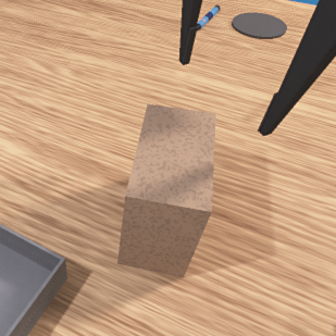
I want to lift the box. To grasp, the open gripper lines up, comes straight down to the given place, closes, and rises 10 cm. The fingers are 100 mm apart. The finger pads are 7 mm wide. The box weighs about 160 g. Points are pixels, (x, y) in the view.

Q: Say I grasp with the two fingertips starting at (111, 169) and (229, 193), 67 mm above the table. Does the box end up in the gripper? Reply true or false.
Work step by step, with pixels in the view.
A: Way in: clear.
The fingers overlap it by 29 mm from their tips.
Width at the pads: 60 mm
Once gripped, the pads press on it head-on.
Weight: about 160 g
Center of mass: (165, 190), 6 mm horizontally from the middle of where it's gripped
The pads can hold that.
Answer: true
